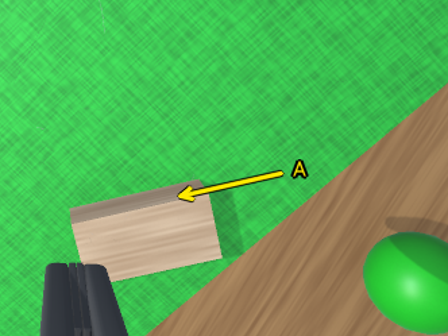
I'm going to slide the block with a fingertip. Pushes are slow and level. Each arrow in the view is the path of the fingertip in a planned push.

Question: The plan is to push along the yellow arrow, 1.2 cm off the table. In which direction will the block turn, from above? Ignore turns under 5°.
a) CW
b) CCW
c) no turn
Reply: b
